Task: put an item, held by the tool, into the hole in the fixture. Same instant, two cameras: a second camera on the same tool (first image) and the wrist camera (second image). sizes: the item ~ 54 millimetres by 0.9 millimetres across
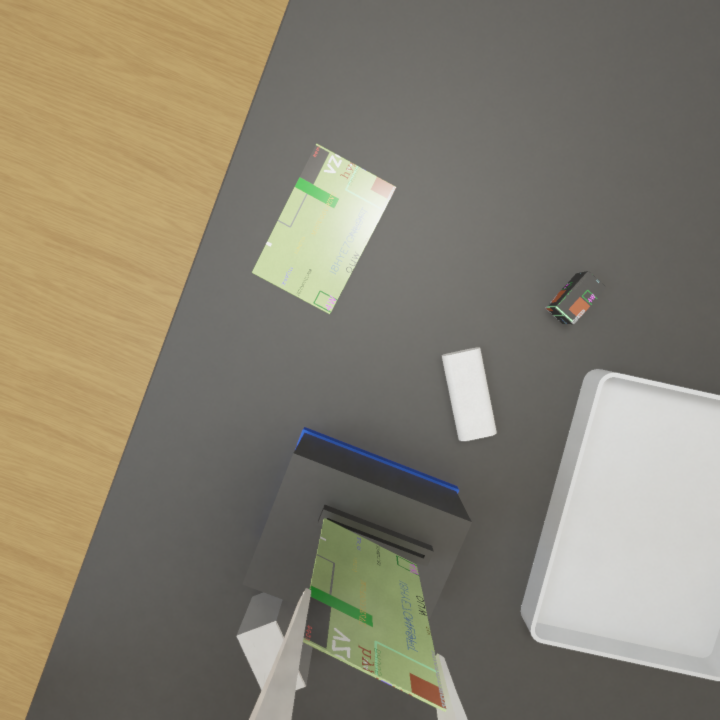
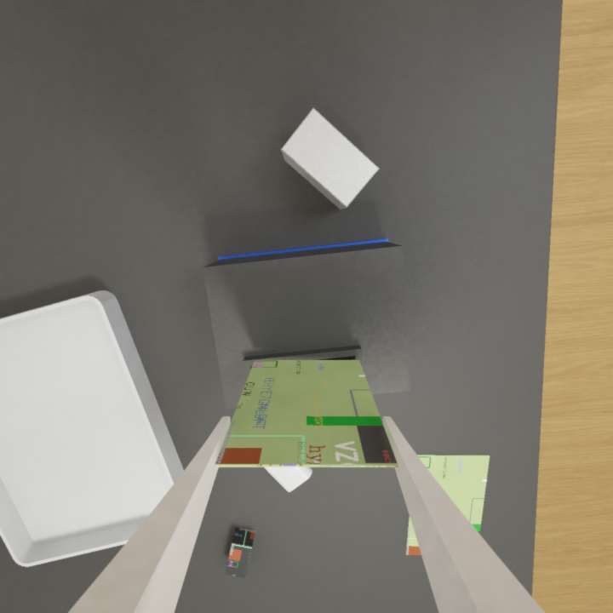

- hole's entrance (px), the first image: (375, 538)
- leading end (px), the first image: (370, 542)
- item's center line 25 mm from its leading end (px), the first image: (370, 569)
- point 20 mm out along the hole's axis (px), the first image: (376, 559)
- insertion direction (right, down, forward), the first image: [0.01, -0.10, 0.99]
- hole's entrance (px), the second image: (302, 363)
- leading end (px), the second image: (306, 360)
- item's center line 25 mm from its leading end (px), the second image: (306, 380)
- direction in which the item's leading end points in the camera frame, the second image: [0.00, -0.22, 0.98]
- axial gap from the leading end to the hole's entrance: 2.3 mm
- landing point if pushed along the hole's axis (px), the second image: (306, 359)
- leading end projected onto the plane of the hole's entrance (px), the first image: (370, 539)
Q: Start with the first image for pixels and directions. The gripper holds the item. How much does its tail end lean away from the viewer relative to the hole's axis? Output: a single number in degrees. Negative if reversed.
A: 0
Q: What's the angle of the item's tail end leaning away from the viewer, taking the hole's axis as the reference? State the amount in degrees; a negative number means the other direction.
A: 0
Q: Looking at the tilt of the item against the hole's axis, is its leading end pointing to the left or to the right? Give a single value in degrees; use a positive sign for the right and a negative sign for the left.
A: 0
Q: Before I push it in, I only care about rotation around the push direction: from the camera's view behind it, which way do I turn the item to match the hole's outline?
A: Counterclockwise
